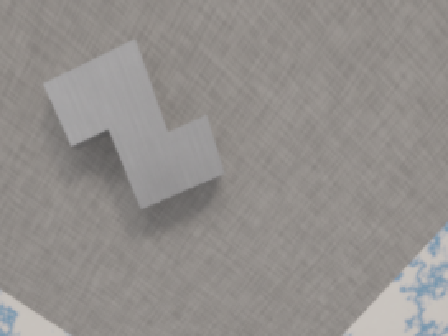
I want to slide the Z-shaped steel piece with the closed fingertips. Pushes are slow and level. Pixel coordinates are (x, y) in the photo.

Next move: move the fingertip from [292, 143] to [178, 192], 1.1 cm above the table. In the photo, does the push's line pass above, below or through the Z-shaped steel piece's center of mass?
Below it

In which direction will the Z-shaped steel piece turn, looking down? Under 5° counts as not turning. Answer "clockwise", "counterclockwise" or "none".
clockwise
